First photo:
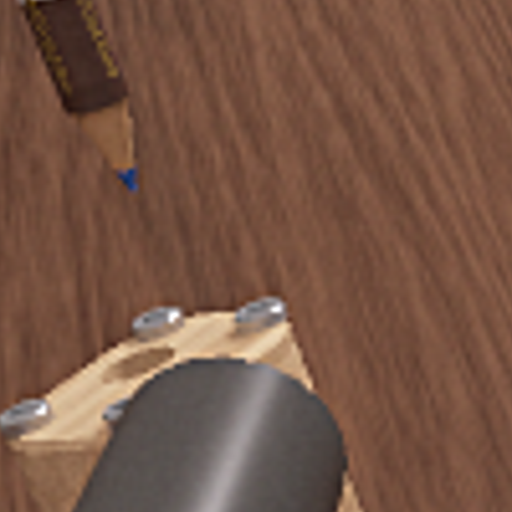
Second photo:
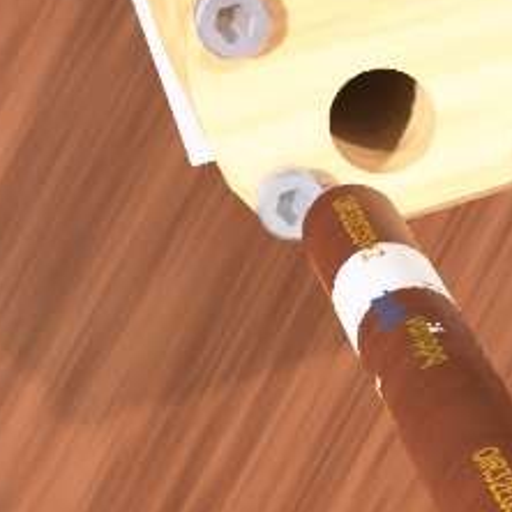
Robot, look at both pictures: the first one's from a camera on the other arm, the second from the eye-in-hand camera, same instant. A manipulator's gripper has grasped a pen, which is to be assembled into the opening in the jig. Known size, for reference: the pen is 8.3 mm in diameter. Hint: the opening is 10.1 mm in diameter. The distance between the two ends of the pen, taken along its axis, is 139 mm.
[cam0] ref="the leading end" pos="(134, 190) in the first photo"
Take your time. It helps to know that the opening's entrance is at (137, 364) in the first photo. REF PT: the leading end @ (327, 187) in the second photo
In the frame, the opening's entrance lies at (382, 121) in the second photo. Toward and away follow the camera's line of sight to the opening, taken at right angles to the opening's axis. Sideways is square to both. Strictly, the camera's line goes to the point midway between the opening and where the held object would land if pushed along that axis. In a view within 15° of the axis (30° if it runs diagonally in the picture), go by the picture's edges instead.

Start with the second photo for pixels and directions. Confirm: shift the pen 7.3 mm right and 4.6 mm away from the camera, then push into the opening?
Yes. It's already straight, so go ahead.
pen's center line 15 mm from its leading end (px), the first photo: (88, 79)
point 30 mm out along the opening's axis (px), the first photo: (45, 147)
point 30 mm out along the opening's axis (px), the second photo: (450, 225)
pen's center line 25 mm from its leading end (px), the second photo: (383, 287)
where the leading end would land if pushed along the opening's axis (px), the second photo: (289, 118)
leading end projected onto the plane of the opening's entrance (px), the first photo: (193, 334)
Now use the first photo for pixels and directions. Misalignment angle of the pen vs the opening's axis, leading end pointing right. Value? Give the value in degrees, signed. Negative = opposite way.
0.0
